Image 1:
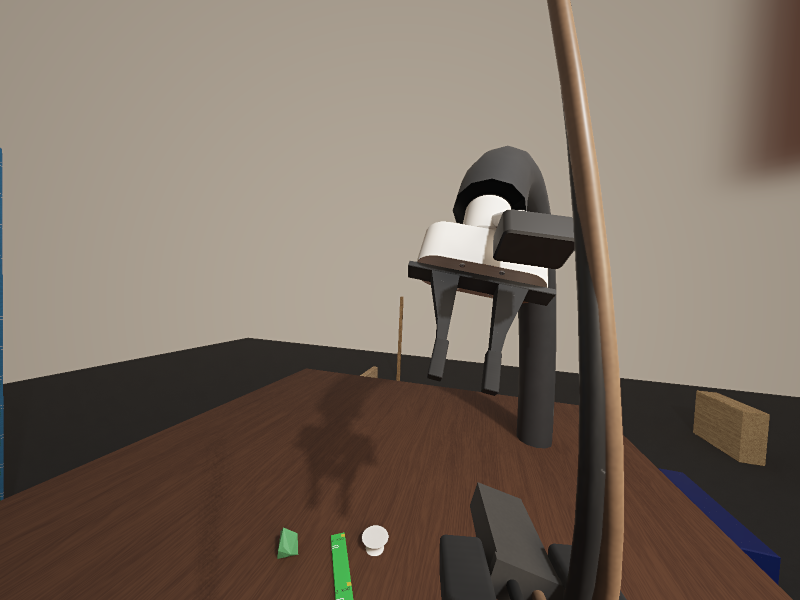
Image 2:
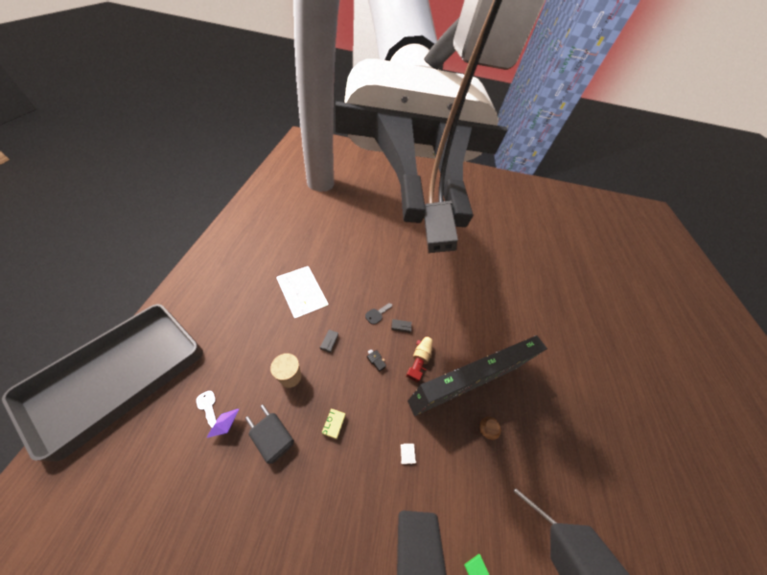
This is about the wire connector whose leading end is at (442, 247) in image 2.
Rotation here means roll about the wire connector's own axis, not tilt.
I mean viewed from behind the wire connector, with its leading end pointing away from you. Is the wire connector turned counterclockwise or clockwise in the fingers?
clockwise

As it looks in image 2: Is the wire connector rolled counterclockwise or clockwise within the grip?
counterclockwise

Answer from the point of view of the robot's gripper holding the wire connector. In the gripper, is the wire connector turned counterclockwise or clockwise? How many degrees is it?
clockwise, 17°

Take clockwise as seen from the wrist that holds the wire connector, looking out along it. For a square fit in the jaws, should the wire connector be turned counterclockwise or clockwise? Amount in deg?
counterclockwise, 17°

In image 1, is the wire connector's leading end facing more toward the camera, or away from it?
away
